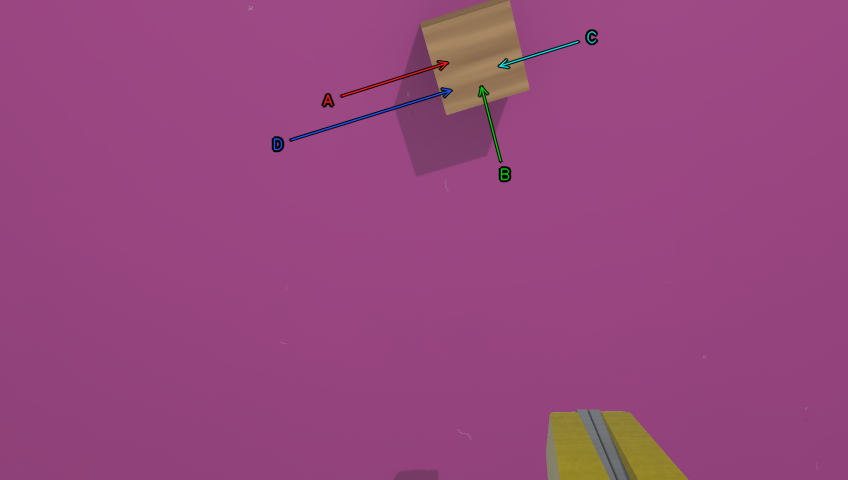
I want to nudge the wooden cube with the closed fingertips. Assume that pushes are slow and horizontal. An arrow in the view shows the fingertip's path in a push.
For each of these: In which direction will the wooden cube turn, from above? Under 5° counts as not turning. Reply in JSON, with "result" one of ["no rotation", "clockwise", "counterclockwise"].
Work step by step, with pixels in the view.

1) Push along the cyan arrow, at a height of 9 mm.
Center of mass: (472, 54)
Path: (578, 41) to (499, 66)
Looking along the push, its line passes 5 mm left of the center of mass.
Pushing on the left turns it clockwise.
Answer: {"result": "clockwise"}
